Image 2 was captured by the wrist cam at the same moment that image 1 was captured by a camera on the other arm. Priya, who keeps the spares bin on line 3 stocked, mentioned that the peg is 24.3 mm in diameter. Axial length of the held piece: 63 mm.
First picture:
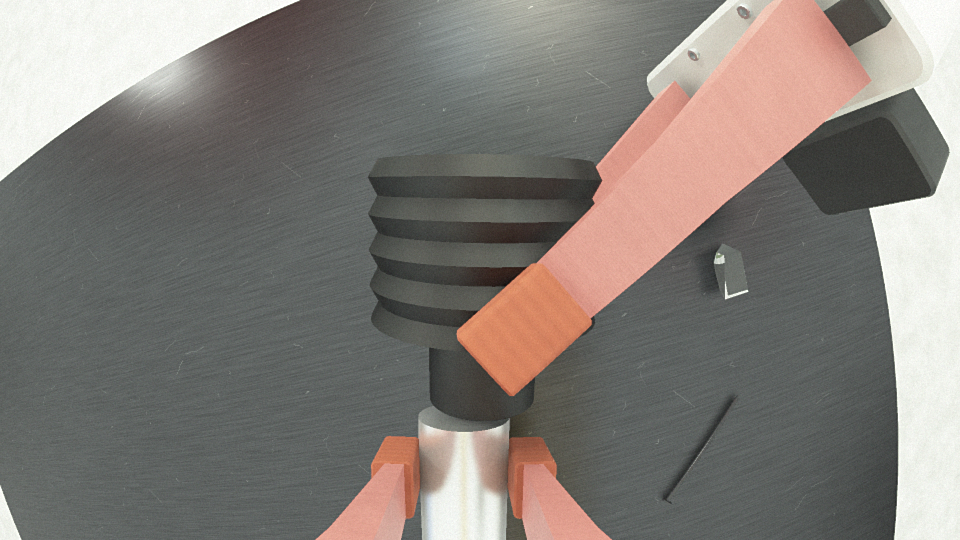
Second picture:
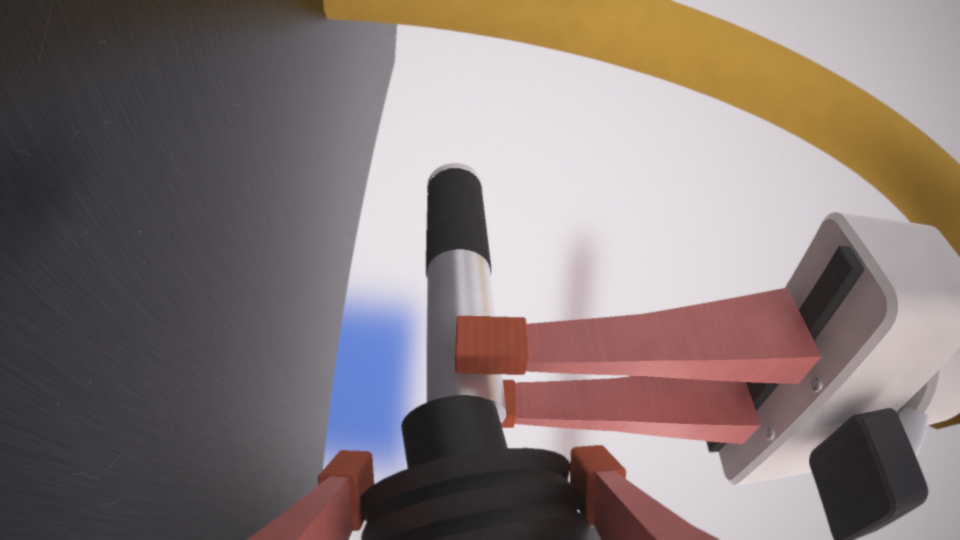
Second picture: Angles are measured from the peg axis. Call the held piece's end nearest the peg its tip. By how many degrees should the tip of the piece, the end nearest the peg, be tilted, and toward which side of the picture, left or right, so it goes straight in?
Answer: 9° to the right
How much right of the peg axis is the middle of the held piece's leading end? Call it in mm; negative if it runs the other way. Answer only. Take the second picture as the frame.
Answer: -5.1
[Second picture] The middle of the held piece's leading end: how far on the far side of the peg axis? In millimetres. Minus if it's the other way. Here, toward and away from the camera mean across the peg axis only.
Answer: -5.1
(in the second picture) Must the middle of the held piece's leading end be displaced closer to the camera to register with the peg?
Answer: no
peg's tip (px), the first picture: [463, 415]
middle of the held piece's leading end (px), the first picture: [481, 397]
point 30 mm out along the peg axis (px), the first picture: [464, 304]
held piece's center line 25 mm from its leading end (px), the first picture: [483, 310]
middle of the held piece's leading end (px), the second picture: [449, 420]
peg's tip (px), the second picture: [466, 417]
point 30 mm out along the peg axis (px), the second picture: [472, 510]
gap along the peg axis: 3.6 mm
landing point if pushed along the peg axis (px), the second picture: [449, 409]
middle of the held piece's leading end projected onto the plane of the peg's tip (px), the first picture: [481, 409]
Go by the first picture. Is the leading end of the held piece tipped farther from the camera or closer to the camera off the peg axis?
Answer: farther
